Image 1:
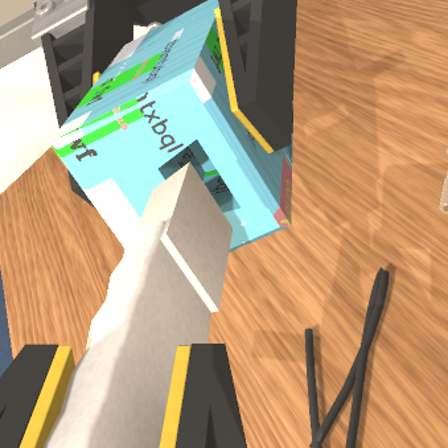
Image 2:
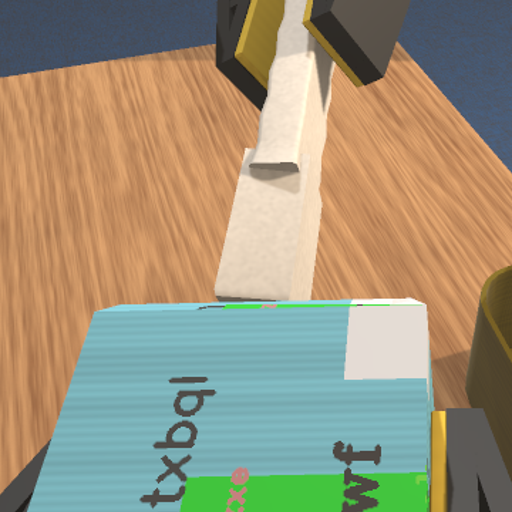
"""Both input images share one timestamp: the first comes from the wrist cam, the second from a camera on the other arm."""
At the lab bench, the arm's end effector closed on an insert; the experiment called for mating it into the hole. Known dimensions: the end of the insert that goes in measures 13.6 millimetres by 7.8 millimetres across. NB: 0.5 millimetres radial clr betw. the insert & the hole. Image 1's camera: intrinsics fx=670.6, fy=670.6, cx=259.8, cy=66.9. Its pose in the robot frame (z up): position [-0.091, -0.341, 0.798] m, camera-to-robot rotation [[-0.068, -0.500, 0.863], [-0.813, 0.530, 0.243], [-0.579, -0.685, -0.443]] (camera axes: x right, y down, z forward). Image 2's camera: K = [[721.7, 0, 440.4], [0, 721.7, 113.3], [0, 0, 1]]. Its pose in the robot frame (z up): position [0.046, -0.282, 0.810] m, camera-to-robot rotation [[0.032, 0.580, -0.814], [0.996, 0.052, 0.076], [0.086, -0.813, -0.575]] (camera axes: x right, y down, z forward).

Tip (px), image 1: (191, 203)
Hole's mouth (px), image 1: (197, 184)
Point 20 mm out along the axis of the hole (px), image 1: (177, 256)
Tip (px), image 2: (262, 323)
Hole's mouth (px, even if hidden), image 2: (254, 377)
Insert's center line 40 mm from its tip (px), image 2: (304, 74)
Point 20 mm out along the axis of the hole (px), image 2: (280, 220)
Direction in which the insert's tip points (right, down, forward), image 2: [0.01, 0.74, -0.68]
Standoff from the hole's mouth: 6.2 mm
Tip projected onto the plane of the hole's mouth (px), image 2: (254, 377)
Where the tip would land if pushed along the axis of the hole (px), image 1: (196, 184)
